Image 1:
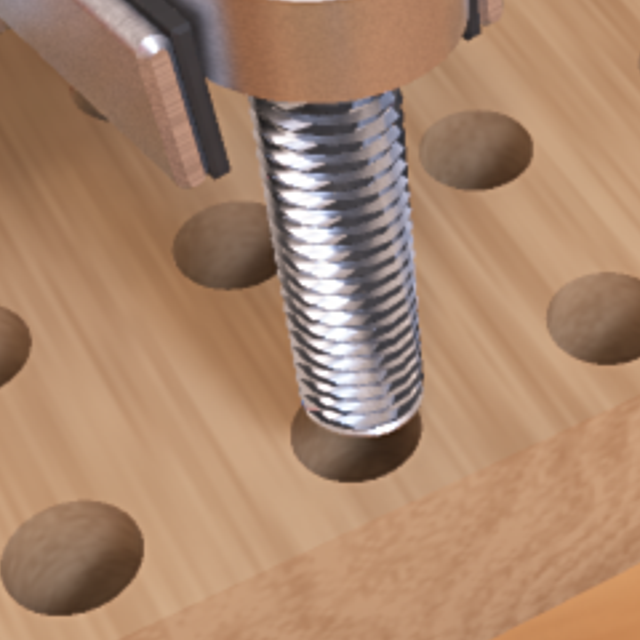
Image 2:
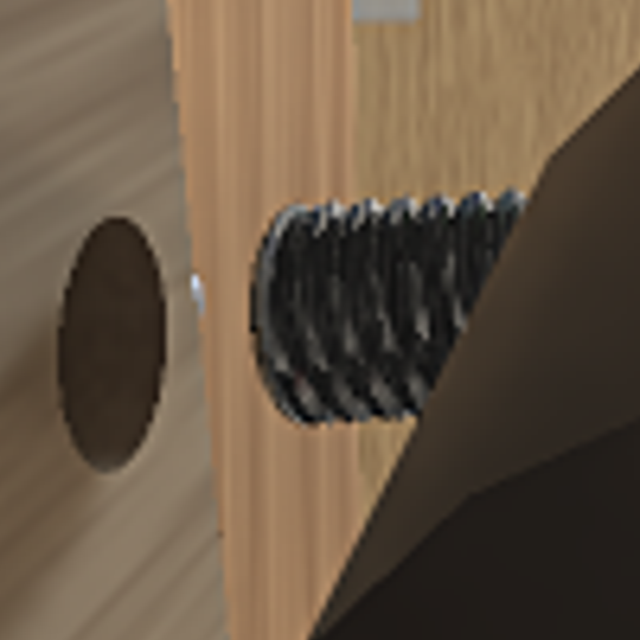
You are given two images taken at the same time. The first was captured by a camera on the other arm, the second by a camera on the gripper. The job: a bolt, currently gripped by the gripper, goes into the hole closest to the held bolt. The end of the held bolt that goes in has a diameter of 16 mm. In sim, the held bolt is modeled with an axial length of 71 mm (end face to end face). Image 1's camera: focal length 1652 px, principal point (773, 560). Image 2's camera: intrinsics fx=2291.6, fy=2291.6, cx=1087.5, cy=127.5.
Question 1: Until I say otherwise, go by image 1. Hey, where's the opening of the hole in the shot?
(356, 430)
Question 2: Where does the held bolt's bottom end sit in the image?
(362, 393)
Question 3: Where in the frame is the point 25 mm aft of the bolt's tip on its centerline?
(344, 249)
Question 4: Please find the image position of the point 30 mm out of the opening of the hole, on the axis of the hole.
(319, 277)
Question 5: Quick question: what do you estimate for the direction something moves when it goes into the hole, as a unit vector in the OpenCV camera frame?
[-0.07, 0.54, 0.84]
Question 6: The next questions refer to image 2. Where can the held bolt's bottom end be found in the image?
(292, 315)
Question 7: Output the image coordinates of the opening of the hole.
(115, 344)
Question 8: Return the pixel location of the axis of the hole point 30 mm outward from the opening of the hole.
(553, 344)
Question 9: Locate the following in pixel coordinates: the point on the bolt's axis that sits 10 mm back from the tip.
(433, 306)
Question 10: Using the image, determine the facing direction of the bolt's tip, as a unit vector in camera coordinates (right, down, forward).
[-1.00, 0.07, 0.04]
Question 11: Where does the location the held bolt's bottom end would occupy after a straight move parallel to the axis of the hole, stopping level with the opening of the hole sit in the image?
(135, 315)
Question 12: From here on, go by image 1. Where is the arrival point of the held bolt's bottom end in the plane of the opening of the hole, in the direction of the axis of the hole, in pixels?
(374, 445)
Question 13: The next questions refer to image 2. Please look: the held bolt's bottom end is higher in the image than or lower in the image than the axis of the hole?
Higher
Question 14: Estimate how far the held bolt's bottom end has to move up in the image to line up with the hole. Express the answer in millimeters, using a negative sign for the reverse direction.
-2
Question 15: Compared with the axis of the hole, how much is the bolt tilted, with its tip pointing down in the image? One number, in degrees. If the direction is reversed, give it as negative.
+4
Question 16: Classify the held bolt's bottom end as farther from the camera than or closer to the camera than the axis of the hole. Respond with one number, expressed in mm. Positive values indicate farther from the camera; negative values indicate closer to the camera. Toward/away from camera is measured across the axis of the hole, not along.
+3
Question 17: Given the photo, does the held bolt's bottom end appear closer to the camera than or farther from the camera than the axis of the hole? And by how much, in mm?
3 mm farther
